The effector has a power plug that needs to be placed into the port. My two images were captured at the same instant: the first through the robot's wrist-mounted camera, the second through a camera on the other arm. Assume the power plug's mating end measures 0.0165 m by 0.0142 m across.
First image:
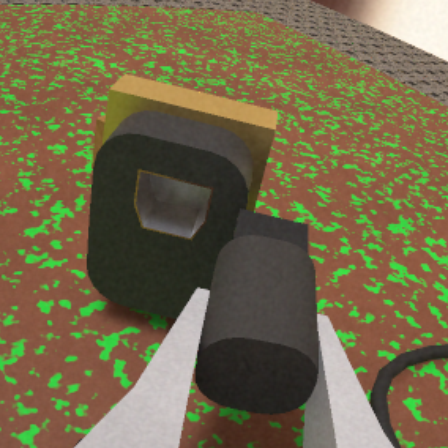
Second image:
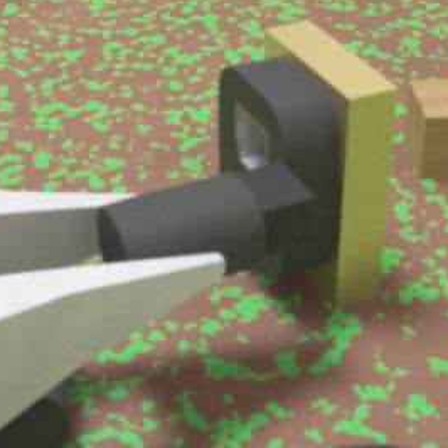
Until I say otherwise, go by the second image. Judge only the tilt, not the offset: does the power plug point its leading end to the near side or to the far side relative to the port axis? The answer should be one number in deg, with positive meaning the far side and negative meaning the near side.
0

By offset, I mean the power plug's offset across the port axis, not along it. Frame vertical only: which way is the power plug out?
Toward the bottom

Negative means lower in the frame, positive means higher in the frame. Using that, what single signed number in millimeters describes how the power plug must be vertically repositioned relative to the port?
+16.5 mm

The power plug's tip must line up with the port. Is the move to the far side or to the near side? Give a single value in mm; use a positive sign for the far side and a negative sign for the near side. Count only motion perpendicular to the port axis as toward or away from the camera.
18.3

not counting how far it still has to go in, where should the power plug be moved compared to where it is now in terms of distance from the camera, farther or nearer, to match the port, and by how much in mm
farther, 18.3 mm

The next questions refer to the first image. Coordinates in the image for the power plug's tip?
(267, 240)

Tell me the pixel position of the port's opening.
(170, 207)

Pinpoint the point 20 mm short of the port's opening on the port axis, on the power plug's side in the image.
(151, 255)

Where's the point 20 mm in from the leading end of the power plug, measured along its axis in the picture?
(262, 292)

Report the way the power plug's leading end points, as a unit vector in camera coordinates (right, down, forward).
[-0.03, -0.43, 0.90]

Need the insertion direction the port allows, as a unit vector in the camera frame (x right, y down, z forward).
[-0.03, -0.43, 0.90]

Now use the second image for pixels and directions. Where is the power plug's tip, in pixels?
(297, 204)

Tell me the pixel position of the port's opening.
(251, 145)

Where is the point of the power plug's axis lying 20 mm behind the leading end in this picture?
(218, 226)

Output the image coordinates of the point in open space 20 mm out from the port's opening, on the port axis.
(177, 163)

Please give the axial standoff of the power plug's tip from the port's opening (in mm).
0.2

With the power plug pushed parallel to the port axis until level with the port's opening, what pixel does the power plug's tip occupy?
(297, 204)

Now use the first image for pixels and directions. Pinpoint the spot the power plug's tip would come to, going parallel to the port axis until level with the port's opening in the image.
(267, 239)
